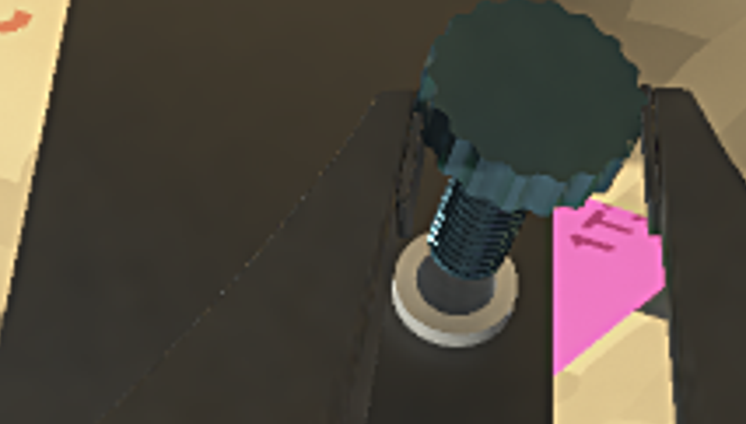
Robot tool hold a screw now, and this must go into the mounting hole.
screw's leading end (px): (466, 247)
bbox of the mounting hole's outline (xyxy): [416, 246, 496, 315]
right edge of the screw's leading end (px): (504, 257)
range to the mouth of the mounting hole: 22.4 cm
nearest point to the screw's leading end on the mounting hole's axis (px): (466, 229)
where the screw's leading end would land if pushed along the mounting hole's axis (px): (456, 297)
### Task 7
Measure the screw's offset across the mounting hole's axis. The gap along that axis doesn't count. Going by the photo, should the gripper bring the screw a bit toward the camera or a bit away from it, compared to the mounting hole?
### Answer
A bit away from the camera, 2.4 mm.
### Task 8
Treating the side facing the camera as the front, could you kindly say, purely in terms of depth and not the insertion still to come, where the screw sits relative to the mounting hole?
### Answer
In front of it
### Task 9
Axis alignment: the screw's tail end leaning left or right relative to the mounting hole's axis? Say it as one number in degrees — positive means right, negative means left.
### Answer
7
